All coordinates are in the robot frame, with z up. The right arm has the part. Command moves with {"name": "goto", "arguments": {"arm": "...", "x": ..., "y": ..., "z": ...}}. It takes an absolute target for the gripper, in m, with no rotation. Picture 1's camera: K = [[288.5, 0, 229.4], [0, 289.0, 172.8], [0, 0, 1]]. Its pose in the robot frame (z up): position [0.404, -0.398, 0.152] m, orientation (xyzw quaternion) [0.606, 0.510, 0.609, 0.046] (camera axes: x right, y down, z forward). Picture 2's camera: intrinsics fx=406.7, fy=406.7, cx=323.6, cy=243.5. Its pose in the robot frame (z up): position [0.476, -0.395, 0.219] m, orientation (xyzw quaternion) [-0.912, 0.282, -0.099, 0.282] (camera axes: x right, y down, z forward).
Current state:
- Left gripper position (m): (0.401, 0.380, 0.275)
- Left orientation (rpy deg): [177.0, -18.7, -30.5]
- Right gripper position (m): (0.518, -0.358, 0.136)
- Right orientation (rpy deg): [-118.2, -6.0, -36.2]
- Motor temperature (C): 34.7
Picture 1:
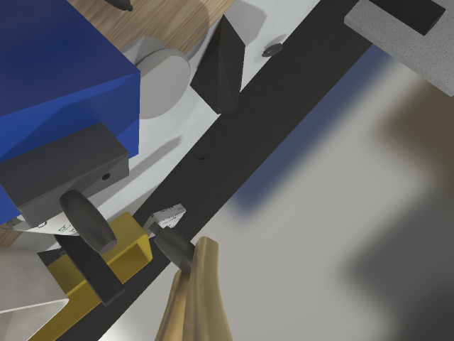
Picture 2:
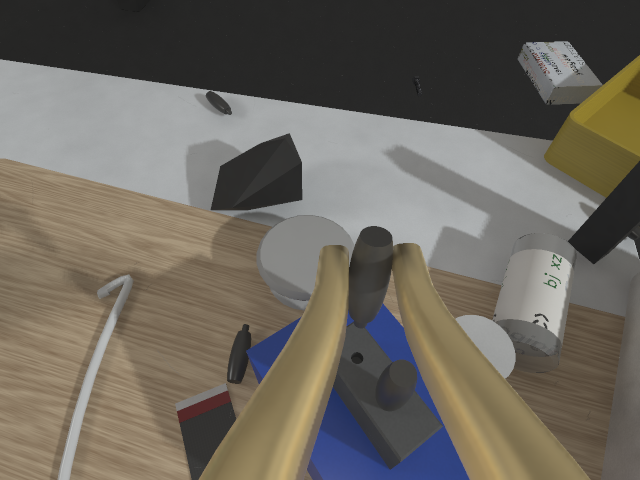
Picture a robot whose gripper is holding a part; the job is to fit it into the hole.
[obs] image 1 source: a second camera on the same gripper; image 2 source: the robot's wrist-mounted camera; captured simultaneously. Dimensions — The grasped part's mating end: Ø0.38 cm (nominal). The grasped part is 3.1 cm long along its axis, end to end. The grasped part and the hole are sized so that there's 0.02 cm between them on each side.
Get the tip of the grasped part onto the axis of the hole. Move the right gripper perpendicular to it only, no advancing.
{"name": "goto", "arguments": {"arm": "right", "x": 0.520, "y": -0.359, "z": 0.136}}

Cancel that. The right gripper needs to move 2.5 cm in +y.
{"name": "goto", "arguments": {"arm": "right", "x": 0.518, "y": -0.333, "z": 0.136}}
